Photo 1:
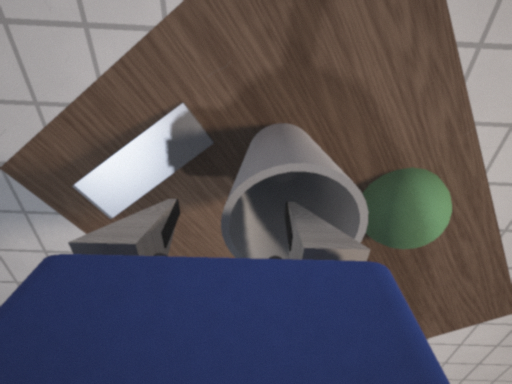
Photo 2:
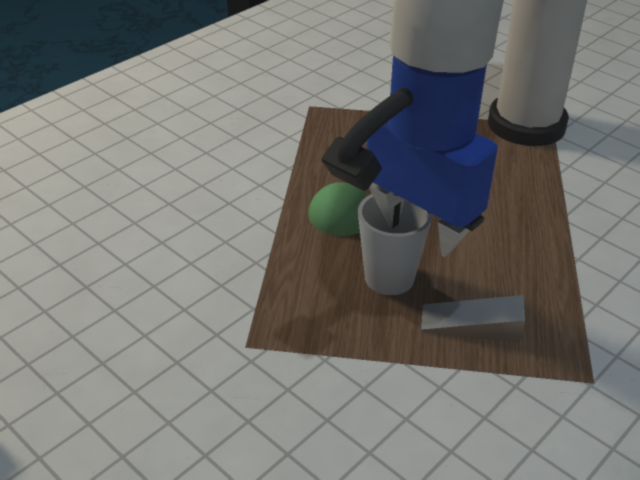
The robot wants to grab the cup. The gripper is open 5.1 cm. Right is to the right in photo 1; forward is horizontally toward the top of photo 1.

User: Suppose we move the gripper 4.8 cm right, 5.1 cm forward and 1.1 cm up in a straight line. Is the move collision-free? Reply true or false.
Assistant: false
